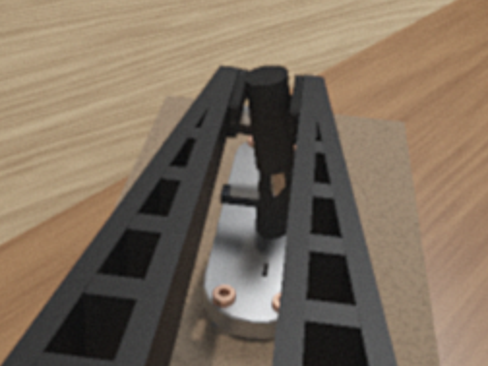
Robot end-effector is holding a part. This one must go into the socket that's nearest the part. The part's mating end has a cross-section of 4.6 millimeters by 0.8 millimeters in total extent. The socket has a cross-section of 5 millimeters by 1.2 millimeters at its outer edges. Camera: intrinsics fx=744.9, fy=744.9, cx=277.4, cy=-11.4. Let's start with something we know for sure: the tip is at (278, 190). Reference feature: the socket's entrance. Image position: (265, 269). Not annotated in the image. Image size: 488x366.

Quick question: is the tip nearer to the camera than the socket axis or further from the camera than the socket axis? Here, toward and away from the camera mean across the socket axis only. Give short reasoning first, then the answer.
Tip at (278, 190), socket at (265, 269)
Gap along the axis ≈ 25.2 mm
Pushed straight in, it lands at (270, 284)
Its miss has a component of 14.1 px nearer to the camera
Scale that way ≈ 3.12 px/mm
Offset = 14.1 / 3.12 = 4.5 mm
Answer: nearer
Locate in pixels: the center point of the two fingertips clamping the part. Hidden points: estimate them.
(270, 86)
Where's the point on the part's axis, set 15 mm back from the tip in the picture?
(272, 128)
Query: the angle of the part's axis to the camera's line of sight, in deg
56
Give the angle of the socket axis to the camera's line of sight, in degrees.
49
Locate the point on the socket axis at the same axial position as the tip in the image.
(274, 177)
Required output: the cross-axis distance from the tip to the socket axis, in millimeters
4.7
